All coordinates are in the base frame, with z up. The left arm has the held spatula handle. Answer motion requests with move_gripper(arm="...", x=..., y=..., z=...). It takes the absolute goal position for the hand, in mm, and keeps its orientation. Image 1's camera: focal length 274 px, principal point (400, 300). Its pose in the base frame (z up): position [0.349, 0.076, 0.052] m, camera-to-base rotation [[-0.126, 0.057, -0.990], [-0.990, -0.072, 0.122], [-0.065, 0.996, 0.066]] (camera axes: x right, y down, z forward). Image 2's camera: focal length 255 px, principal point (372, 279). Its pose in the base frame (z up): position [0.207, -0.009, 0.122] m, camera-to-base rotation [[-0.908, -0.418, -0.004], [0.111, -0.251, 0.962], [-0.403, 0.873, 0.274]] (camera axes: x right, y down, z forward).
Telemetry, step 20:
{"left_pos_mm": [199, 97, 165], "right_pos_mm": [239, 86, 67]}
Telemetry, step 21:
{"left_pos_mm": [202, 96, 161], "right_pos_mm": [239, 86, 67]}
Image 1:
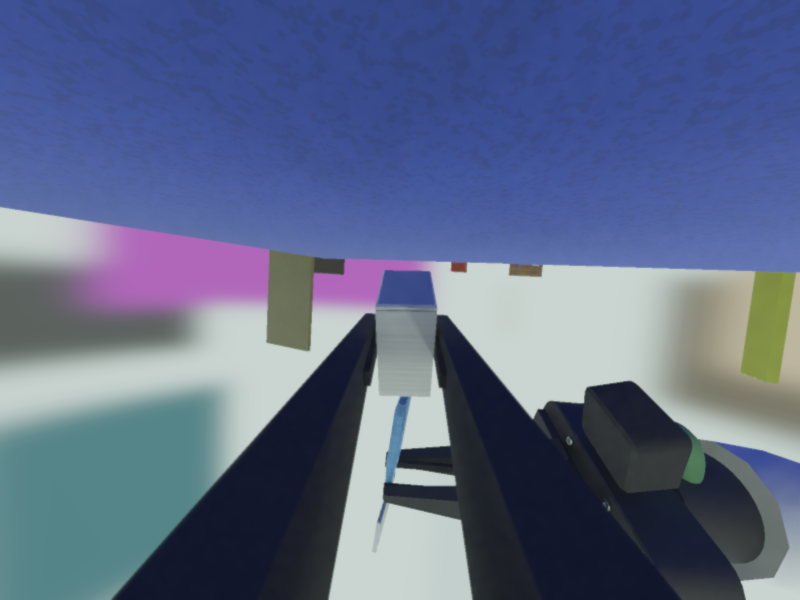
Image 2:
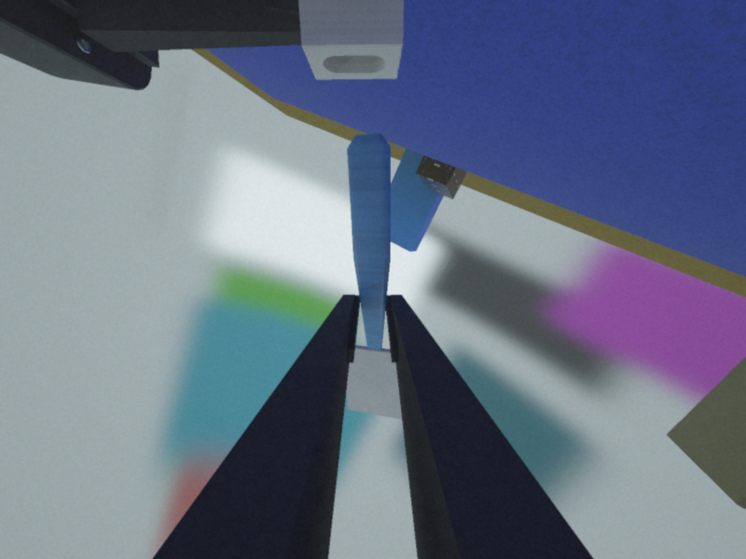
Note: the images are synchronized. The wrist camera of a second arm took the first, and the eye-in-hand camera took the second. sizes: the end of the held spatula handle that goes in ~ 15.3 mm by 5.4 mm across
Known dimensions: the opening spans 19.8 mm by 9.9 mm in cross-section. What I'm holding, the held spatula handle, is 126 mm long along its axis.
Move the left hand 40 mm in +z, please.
move_gripper(arm="left", x=202, y=96, z=201)
